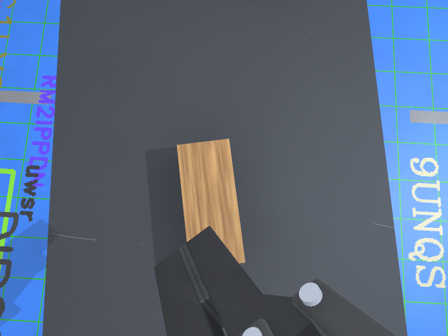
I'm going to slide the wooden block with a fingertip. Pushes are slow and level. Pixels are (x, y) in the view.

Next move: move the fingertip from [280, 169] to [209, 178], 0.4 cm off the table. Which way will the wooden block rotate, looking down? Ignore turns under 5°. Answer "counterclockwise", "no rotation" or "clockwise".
counterclockwise
